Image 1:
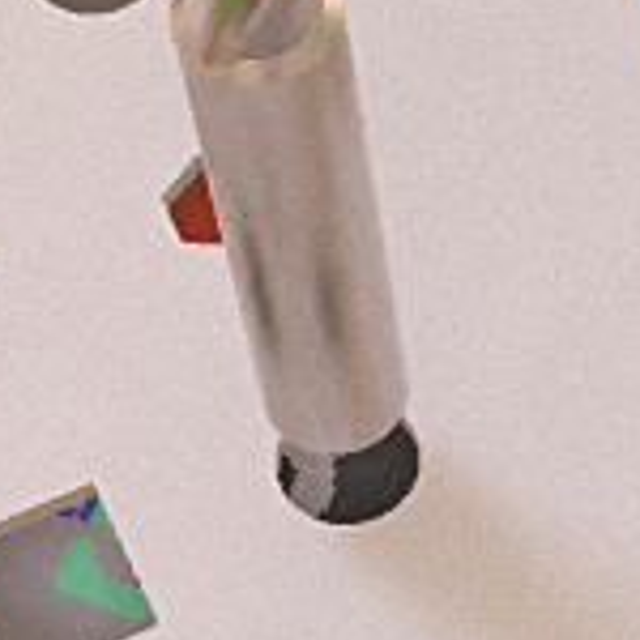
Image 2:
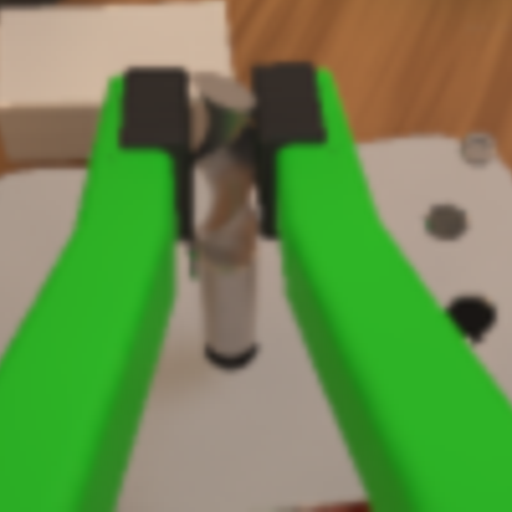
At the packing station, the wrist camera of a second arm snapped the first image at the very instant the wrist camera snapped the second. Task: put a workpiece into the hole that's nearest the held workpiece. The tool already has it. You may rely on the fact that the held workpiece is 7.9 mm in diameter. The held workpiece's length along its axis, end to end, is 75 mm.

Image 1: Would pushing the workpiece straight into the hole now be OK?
Yes. It's lined up and straight, so guide it straight in.
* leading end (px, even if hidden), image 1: [337, 397]
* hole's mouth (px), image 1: [348, 460]
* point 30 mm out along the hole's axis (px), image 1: [281, 140]
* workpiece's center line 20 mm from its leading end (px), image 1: [291, 179]
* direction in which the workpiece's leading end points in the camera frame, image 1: [0.02, 0.32, 0.95]
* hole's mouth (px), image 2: [230, 348]
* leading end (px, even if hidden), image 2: [230, 334]
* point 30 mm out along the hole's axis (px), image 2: [226, 275]
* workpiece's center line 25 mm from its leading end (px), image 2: [227, 272]
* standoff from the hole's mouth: 7 mm
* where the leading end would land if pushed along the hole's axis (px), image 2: [230, 348]
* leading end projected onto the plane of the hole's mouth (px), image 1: [349, 459]
